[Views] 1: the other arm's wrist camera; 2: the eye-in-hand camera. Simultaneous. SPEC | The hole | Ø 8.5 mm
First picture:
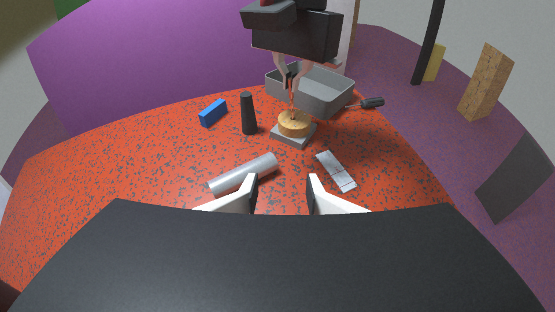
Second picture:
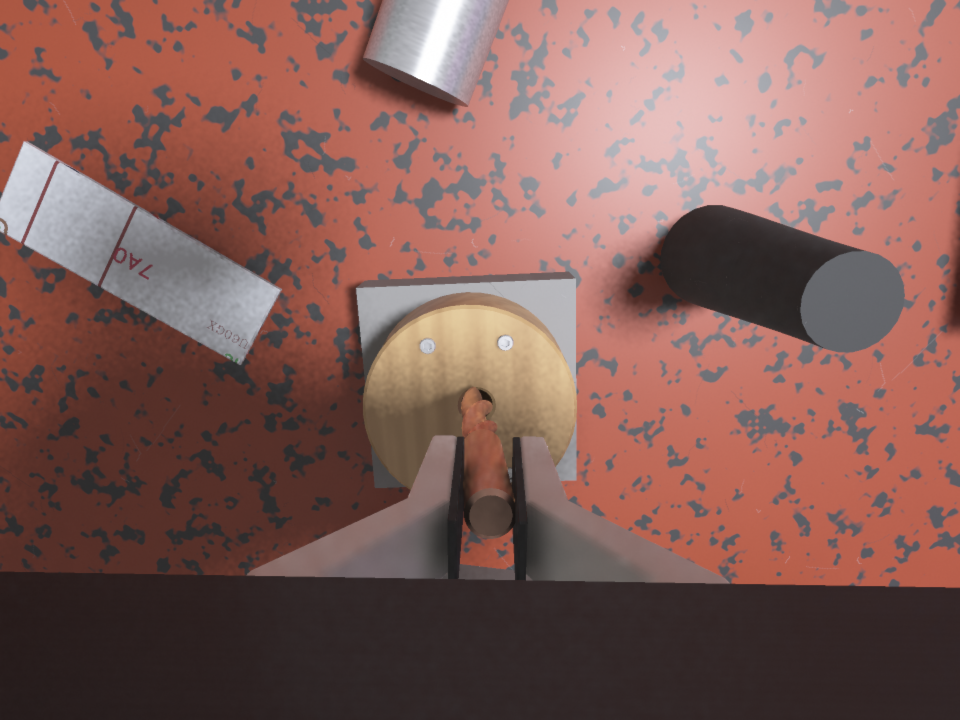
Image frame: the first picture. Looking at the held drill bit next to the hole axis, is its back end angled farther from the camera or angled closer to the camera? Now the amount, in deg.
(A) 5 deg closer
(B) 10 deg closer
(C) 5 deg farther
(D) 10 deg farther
A

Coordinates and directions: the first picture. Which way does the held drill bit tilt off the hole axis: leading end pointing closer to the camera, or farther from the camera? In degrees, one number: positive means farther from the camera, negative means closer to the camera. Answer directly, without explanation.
5

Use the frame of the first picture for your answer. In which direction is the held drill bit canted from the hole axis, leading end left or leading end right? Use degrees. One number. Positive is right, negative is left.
5

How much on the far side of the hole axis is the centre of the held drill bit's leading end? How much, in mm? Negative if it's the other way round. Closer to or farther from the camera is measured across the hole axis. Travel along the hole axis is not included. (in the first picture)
-2.1
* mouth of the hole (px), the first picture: (293, 118)
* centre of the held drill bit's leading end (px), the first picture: (292, 117)
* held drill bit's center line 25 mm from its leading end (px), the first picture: (292, 106)
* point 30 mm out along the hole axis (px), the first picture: (294, 103)
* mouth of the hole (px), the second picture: (476, 405)
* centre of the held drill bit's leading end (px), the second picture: (475, 400)
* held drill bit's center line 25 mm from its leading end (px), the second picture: (479, 425)
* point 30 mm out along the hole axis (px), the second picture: (476, 450)
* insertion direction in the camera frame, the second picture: [0.00, -0.27, 0.96]
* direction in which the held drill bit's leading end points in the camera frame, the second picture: [-0.03, -0.16, 0.99]
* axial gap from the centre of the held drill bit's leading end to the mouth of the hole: 2.9 mm
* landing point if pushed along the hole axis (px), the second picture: (476, 397)
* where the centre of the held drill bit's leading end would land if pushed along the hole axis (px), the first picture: (292, 119)
